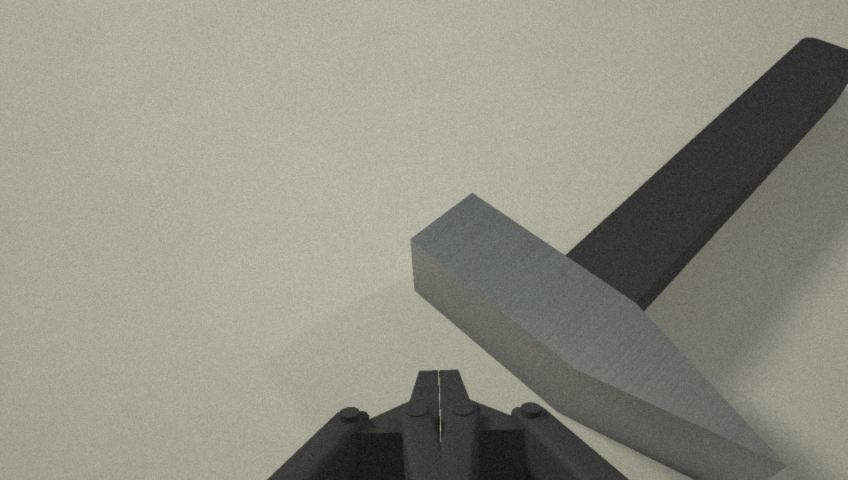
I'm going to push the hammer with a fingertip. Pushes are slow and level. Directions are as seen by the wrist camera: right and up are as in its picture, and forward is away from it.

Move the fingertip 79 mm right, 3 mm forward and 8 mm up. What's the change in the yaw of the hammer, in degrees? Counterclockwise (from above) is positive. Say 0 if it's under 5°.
24

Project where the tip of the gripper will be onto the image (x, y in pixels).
(721, 375)

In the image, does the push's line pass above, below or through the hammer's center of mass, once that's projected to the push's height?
Below it
